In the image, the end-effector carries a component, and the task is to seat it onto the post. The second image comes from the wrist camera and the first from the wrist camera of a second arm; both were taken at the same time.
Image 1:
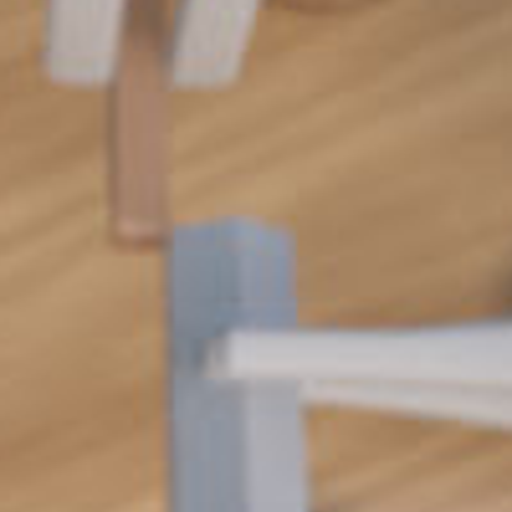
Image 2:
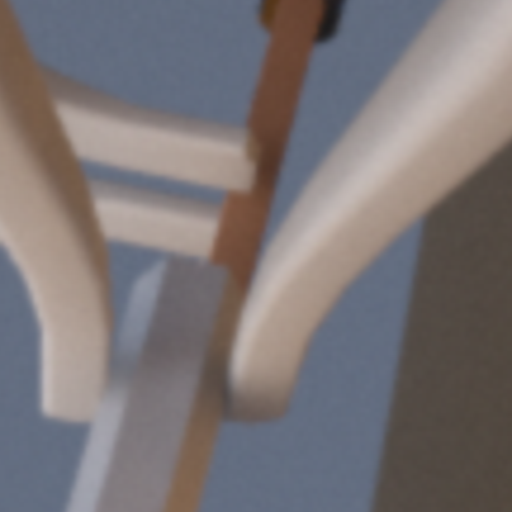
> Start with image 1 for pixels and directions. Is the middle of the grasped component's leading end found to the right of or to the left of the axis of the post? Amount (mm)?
Right, 9 mm

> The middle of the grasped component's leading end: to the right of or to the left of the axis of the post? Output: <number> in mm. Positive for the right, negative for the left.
+9

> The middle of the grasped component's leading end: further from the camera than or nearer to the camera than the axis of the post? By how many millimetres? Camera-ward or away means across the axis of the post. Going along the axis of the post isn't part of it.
Nearer, 2 mm

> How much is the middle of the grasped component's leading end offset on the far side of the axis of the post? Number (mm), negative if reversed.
-2
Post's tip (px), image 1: (139, 243)
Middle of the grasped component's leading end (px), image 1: (225, 245)
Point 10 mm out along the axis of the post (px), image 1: (140, 325)
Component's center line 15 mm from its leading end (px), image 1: (230, 373)
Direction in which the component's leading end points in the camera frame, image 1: [0.01, -0.95, 0.32]
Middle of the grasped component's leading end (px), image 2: (193, 293)
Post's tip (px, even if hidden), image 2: (213, 332)
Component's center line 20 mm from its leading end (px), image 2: (155, 428)
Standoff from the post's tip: 2 mm
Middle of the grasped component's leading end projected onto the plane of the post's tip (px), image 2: (196, 282)
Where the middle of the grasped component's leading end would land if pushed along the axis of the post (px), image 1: (225, 230)

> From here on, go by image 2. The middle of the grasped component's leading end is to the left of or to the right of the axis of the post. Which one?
Left

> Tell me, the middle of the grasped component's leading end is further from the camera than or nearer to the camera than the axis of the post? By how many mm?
Nearer, 9 mm
